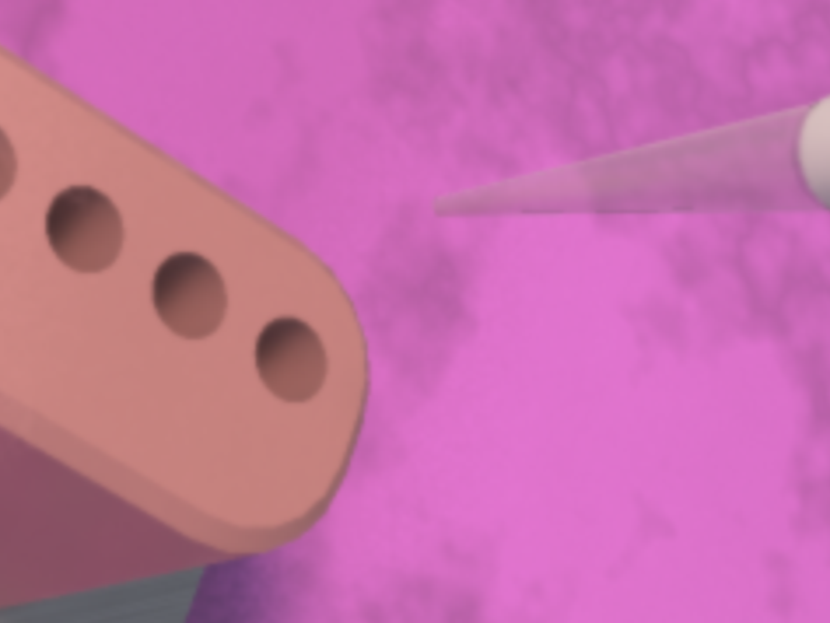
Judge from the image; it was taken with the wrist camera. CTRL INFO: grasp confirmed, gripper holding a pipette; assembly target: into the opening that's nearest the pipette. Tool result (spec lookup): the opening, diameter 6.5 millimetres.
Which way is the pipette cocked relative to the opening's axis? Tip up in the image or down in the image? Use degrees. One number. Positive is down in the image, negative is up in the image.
-7
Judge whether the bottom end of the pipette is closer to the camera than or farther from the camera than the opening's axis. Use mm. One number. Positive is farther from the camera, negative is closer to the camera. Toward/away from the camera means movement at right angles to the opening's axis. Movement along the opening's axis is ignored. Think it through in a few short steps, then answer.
Tip at (439, 206), opening at (189, 295)
Gap along the axis ≈ 29.8 mm
Pushed straight in, it lands at (190, 295)
Its miss has a component of 0.3 px farther from the camera
Scale that way ≈ 11.37 px/mm
Offset = 0.3 / 11.37 = 0.0 mm
So: 0.0
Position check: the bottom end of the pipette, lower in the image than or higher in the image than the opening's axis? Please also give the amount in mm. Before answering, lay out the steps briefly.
Tip at (439, 206), opening at (189, 295)
Gap along the axis ≈ 29.8 mm
Pushed straight in, it lands at (190, 295)
Its miss has a component of 0.1 px down in the image
Scale that way ≈ 13.82 px/mm
Offset = 0.1 / 13.82 = 0.0 mm
So: 0.0 mm
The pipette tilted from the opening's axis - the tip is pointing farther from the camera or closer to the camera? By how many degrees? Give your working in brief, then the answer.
If it were straight, the pipette would be seen about 40° from end-on
It's seen about 34° from end-on
Its tail end leans 40 - 34 = 6° closer to the camera, so its tip points farther from the camera
So: 6 degrees farther
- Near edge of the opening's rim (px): (154, 308)
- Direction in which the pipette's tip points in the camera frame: [-0.49, 0.13, 0.86]
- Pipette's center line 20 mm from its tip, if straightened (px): (647, 131)
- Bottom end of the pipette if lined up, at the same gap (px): (438, 206)
